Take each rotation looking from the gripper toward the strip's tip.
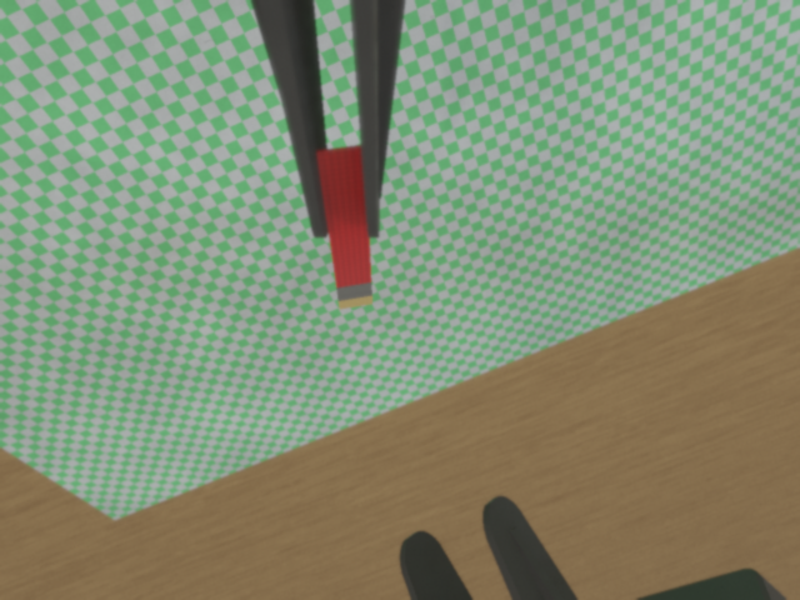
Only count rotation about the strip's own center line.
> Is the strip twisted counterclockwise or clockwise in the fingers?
counterclockwise

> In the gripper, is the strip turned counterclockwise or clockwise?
counterclockwise
